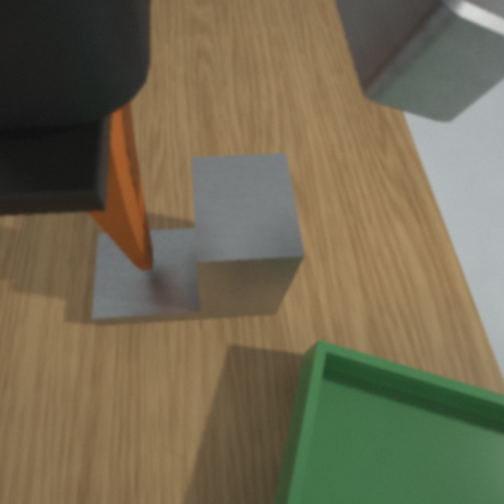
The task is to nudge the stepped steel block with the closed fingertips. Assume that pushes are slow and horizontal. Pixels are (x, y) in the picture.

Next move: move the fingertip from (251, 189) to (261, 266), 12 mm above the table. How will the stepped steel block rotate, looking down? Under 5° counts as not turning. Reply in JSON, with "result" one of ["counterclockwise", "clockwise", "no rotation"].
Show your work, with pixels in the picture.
In the picture, it goes mostly down.
The center of mass is at (219, 252). Projected to the push's height, it's at (218, 267).
The push's line passes right of the center of mass.
Pushing down, right of the center of mass, turns it clockwise.
Answer: {"result": "clockwise"}
